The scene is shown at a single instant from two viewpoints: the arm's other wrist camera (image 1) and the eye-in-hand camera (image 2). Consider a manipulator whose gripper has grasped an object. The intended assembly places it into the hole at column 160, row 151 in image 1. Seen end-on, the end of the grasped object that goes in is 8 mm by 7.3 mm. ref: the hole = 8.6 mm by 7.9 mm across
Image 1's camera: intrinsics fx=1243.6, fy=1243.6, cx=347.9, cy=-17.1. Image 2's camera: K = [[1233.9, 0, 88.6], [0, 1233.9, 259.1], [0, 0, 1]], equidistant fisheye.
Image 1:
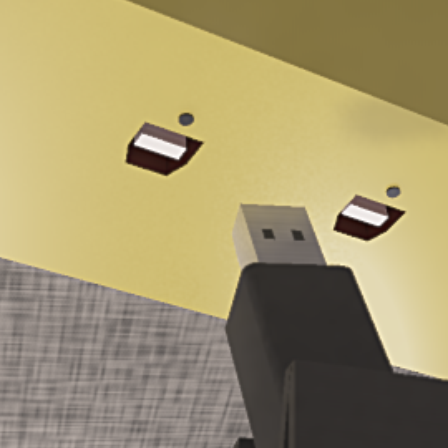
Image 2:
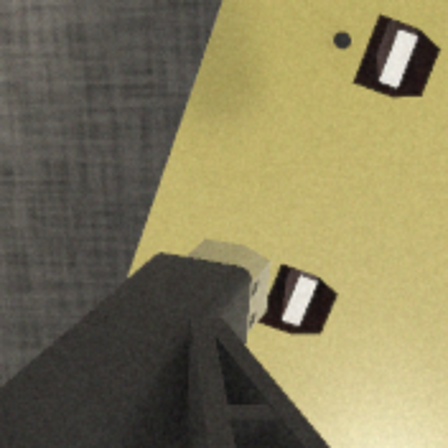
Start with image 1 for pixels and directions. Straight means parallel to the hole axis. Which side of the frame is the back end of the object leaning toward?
Right

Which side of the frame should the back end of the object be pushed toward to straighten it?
Left

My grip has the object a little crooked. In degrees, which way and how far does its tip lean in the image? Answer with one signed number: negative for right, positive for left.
8°

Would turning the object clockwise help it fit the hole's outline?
Yes.

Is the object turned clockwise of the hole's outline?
No.

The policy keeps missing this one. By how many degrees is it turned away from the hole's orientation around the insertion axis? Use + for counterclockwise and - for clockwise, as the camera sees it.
16°

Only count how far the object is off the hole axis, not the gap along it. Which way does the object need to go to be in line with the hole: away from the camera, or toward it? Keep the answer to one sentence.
It needs to go away from the camera.

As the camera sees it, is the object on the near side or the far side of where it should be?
the near side

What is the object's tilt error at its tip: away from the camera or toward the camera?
The tip is off by 11° away from the camera.

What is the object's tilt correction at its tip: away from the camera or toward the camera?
The tip needs 11° toward the camera.

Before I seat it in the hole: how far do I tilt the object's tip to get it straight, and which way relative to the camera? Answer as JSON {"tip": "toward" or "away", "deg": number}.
{"tip": "toward", "deg": 11}

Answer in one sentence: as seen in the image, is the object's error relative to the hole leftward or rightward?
Its error is rightward.
